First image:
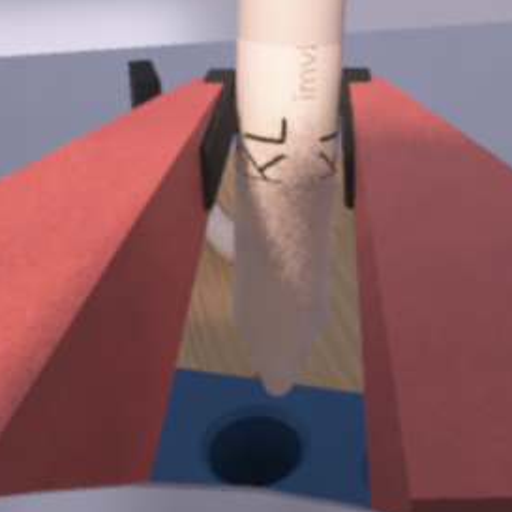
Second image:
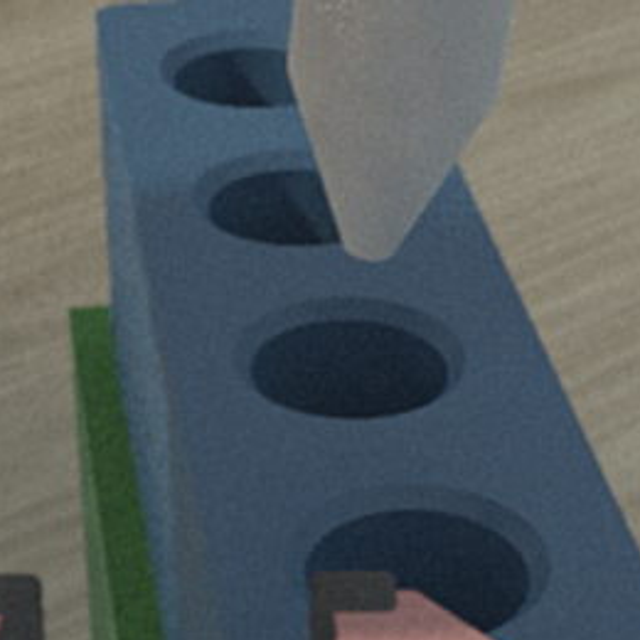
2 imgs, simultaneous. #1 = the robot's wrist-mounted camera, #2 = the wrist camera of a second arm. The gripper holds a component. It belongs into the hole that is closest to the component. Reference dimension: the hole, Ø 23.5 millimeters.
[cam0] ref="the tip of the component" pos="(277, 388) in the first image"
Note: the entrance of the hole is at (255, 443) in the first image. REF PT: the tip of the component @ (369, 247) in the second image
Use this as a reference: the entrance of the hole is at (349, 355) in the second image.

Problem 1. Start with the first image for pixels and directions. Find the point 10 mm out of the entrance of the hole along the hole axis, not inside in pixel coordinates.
(254, 410)
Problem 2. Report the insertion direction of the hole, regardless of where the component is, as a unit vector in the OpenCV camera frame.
[-0.02, 0.94, 0.34]
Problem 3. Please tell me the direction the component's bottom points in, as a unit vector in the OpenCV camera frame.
[-0.05, 0.97, 0.25]
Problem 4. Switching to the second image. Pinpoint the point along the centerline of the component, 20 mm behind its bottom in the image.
(393, 76)
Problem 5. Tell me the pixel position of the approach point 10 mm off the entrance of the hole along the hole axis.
(352, 279)
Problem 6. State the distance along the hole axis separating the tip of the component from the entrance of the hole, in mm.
17.1 mm
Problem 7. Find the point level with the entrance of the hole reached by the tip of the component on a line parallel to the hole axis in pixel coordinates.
(364, 381)
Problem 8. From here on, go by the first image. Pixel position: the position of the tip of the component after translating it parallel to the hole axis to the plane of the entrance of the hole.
(278, 445)
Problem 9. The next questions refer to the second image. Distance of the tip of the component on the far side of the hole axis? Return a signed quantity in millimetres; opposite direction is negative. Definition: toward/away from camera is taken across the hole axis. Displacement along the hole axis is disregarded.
-5.6
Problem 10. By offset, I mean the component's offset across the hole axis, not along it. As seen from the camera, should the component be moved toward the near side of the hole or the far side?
far
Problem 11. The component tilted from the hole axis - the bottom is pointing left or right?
left
